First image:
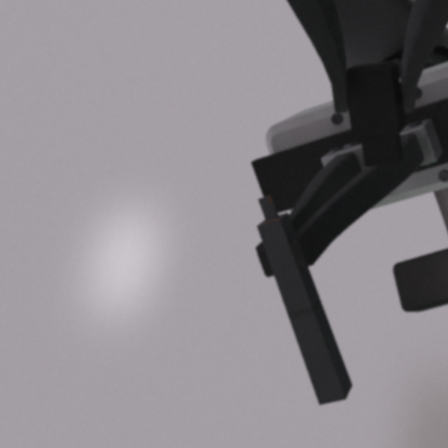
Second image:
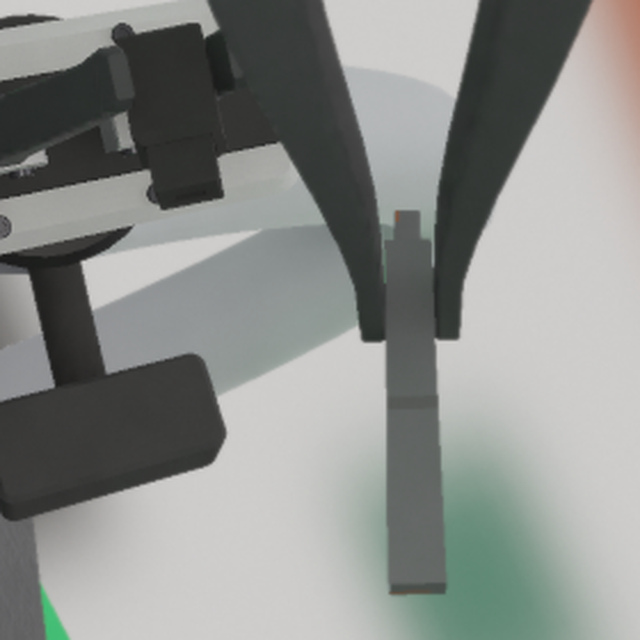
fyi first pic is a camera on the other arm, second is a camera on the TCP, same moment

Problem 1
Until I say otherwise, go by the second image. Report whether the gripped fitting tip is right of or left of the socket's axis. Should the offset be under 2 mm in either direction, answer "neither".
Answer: Right

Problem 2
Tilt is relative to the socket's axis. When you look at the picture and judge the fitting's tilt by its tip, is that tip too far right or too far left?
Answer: The tip is too far right.

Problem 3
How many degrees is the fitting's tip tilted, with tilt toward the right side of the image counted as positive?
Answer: 12°

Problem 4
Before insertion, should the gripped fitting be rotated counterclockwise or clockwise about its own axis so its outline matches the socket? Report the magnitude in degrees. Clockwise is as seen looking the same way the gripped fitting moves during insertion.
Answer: Hard to tell from this view: probably between 13° clockwise and 25° counterclockwise. I'd look again from closer, or from another side.

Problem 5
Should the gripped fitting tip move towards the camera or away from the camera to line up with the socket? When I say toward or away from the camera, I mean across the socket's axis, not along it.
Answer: Towards

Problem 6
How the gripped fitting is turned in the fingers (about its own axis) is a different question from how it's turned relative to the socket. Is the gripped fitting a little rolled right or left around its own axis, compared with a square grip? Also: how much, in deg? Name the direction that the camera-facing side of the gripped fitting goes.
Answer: Hard to tell from this view: somewhere between 18° left and 20° right. I'd look again from closer, or from another side.
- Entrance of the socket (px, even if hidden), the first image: (384, 163)
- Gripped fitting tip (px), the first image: (264, 197)
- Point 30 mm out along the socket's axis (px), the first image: (401, 282)
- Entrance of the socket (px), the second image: (190, 195)
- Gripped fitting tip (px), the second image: (407, 211)
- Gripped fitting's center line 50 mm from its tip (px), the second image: (417, 584)
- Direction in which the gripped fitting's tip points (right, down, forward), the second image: [-0.02, -0.91, 0.41]
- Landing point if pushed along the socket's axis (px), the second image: (401, 190)
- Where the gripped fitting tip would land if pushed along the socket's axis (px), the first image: (262, 183)
